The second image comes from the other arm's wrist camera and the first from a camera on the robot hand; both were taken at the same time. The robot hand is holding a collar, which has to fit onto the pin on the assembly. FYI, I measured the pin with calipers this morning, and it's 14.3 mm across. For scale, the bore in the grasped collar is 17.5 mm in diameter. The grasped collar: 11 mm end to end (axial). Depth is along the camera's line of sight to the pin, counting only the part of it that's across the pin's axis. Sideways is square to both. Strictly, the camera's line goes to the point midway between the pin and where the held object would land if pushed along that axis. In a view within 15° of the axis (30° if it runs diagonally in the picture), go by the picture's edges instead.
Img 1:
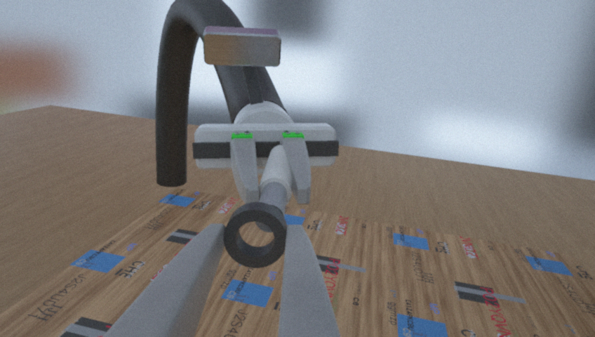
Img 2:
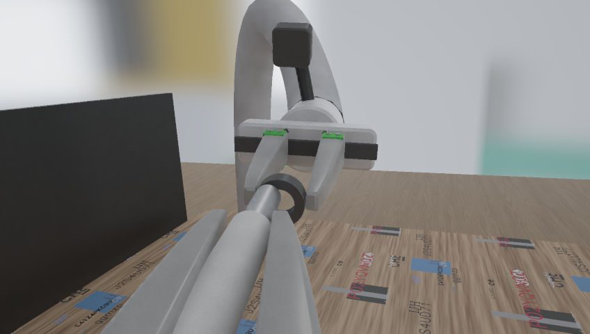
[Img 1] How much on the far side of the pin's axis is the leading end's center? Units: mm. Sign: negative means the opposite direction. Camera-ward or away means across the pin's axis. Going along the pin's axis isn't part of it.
6.1
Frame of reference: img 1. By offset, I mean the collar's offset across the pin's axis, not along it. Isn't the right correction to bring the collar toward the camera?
Yes
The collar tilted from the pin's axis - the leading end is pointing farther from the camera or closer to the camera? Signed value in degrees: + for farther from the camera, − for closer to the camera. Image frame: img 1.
0
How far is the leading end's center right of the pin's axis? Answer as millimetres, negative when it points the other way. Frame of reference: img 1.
-4.2
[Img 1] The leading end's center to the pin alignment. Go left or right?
right
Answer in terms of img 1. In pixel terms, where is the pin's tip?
[269, 218]
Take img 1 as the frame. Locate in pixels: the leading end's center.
[257, 230]
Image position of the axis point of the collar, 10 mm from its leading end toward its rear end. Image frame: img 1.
[255, 239]
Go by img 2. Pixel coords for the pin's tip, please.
[268, 196]
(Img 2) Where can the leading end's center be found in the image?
[278, 204]
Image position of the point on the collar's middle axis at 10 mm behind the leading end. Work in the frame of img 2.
[281, 196]
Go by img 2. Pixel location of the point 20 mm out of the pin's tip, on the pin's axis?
[274, 183]
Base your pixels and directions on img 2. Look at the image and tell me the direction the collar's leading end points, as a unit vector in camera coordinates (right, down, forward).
[-0.13, 0.32, -0.94]
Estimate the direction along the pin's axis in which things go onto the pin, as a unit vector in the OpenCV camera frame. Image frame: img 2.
[-0.13, 0.32, -0.94]
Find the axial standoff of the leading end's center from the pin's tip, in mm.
2.2 mm
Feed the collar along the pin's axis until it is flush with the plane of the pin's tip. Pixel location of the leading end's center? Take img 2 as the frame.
[278, 205]
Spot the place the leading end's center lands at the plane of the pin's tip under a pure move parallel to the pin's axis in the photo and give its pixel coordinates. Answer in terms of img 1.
[258, 228]
